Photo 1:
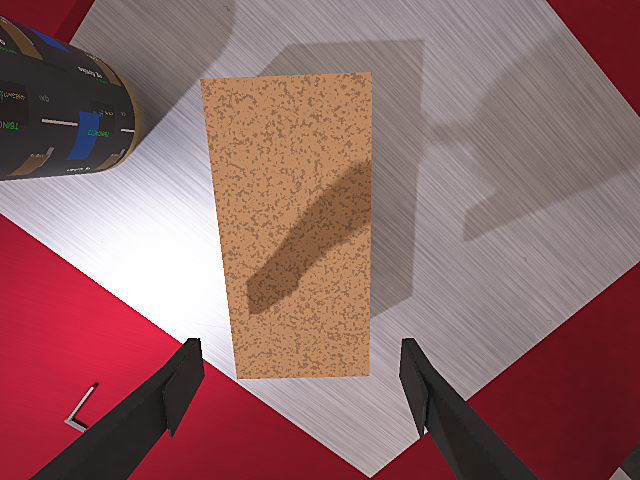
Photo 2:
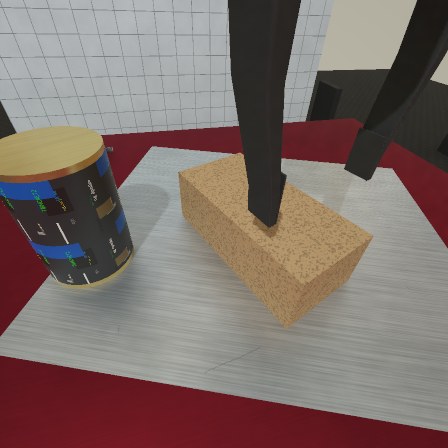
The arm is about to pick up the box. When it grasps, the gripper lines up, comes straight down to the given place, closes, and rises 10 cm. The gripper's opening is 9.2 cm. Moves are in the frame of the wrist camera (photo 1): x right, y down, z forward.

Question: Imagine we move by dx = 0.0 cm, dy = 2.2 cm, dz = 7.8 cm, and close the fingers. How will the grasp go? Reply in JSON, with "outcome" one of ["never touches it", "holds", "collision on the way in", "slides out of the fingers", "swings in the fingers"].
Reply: {"outcome": "holds"}

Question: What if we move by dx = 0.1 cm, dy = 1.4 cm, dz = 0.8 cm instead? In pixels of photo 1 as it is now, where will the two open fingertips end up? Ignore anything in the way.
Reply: [211, 380] and [398, 380]

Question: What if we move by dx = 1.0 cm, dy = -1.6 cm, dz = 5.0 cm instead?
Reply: [248, 302] and [395, 302]

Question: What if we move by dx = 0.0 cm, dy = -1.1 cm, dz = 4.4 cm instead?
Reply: [230, 311] and [381, 311]

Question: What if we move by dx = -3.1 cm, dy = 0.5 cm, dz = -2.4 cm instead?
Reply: [100, 393] and [336, 393]

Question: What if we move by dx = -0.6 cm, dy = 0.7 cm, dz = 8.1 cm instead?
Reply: [237, 324] and [363, 324]

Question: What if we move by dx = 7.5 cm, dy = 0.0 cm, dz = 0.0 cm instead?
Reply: [364, 357] and [562, 357]

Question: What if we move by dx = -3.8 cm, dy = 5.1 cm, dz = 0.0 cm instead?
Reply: [121, 467] and [318, 468]

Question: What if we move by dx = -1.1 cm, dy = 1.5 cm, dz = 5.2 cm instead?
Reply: [216, 350] and [361, 350]
